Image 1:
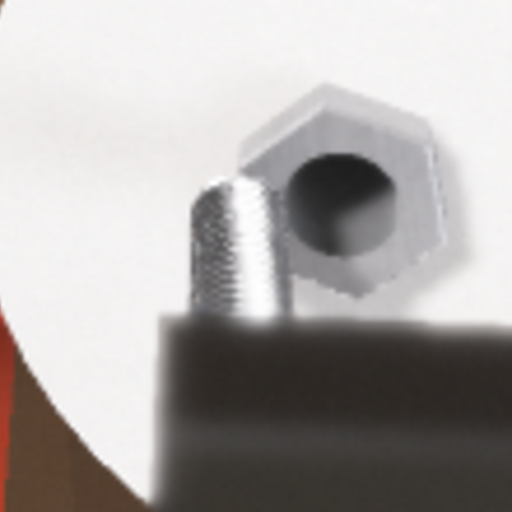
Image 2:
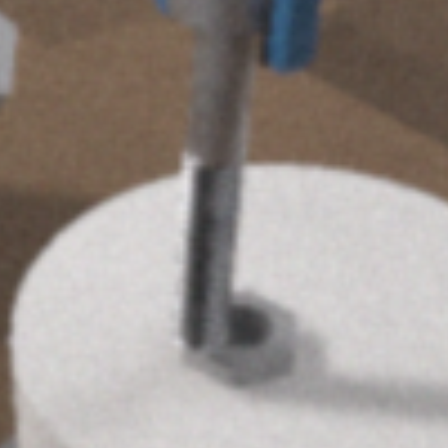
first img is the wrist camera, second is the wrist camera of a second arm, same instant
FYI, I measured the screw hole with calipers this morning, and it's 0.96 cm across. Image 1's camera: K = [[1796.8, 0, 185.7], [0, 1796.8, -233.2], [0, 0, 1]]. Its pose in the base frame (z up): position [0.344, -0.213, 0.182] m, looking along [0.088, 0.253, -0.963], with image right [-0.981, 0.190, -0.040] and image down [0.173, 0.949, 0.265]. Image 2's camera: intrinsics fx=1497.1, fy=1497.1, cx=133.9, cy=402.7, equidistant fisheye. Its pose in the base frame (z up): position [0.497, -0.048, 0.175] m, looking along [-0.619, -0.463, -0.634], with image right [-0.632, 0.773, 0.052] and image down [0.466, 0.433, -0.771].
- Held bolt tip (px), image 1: (237, 215)
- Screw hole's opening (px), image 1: (341, 205)
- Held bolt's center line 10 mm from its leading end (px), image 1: (239, 279)
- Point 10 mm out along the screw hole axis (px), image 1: (336, 272)
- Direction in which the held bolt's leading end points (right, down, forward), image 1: [0.01, -0.23, 0.97]
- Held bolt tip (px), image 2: (199, 338)
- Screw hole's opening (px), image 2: (241, 326)
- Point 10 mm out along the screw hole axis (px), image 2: (244, 270)
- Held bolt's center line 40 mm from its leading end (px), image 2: (222, 74)
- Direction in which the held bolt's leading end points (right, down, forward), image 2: [-0.05, 0.80, 0.60]
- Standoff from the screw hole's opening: 2.3 mm
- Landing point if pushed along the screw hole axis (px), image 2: (198, 351)
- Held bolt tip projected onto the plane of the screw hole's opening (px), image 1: (240, 201)
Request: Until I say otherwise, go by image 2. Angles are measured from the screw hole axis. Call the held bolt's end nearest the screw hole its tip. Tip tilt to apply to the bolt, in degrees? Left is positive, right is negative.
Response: -2°
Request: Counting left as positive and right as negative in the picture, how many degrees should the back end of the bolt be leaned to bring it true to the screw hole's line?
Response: 2°
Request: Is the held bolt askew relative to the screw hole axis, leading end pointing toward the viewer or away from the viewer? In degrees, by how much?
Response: Toward, 6°
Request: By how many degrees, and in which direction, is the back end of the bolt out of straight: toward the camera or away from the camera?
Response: 6°, away from the camera
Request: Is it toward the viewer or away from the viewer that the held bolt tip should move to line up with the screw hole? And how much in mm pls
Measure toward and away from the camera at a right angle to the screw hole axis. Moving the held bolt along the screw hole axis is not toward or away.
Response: Away, 5.9 mm
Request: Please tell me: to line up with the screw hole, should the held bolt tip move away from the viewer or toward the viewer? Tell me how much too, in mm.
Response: Away, 5.9 mm
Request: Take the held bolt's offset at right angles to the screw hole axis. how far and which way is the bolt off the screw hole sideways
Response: 5.8 mm left
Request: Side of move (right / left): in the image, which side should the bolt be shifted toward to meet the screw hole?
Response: Right
